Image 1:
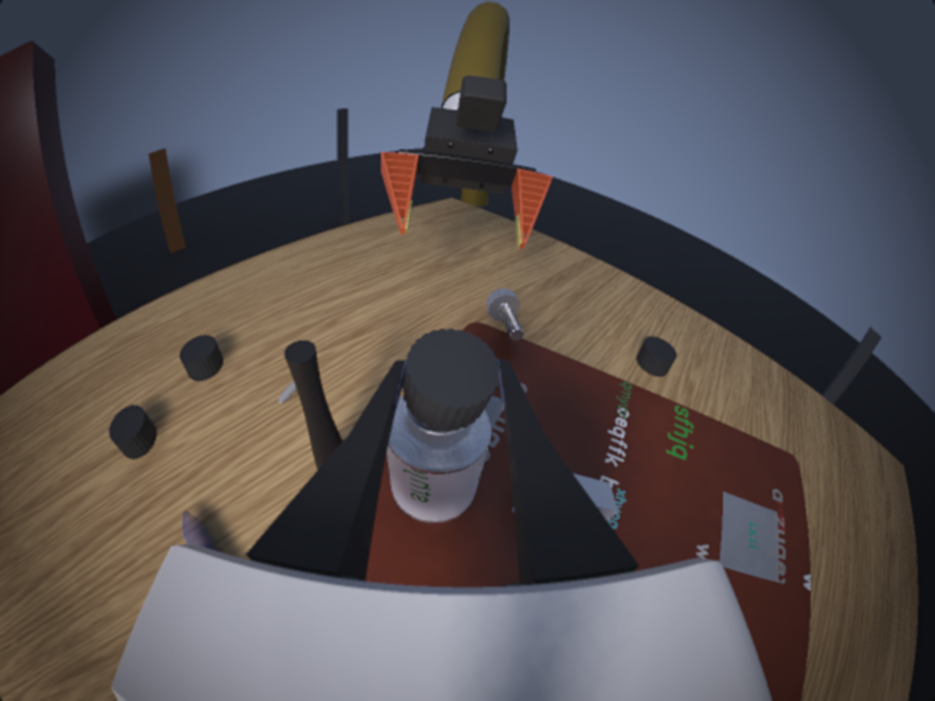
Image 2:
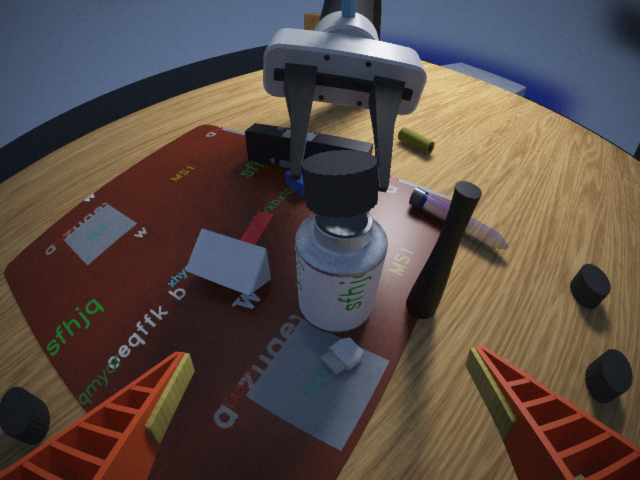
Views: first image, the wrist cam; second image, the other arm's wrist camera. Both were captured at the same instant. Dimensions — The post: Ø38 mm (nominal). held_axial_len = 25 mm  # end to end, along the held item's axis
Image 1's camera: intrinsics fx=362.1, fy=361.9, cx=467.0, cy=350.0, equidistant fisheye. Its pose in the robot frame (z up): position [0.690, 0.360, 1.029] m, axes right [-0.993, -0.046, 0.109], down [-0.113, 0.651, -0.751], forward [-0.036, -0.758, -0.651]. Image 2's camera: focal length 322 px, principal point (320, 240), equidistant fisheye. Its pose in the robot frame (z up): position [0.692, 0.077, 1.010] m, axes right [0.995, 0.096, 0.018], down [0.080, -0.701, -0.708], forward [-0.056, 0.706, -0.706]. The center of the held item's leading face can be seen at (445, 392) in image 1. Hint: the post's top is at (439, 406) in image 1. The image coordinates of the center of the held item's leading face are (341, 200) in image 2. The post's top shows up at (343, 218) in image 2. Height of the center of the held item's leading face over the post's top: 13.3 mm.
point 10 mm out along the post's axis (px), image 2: (344, 206)
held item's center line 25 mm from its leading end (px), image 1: (454, 365)
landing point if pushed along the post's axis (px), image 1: (443, 408)
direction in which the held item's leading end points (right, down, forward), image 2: [0.08, 0.84, 0.54]
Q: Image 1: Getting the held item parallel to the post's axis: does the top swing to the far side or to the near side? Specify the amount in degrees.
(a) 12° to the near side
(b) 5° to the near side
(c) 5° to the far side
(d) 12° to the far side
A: d
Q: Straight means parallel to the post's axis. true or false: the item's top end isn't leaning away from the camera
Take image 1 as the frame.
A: true
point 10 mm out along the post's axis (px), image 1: (440, 393)
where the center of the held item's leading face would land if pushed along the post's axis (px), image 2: (340, 216)
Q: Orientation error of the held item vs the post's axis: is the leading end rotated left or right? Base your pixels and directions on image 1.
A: left
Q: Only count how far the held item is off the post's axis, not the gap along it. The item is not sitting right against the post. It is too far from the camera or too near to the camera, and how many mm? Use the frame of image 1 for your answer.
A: Too near to the camera, by 1.5 mm.
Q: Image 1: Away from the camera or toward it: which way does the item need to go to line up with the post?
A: away
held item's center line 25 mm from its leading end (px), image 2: (339, 161)
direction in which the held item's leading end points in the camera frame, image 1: [-0.22, 0.59, 0.78]
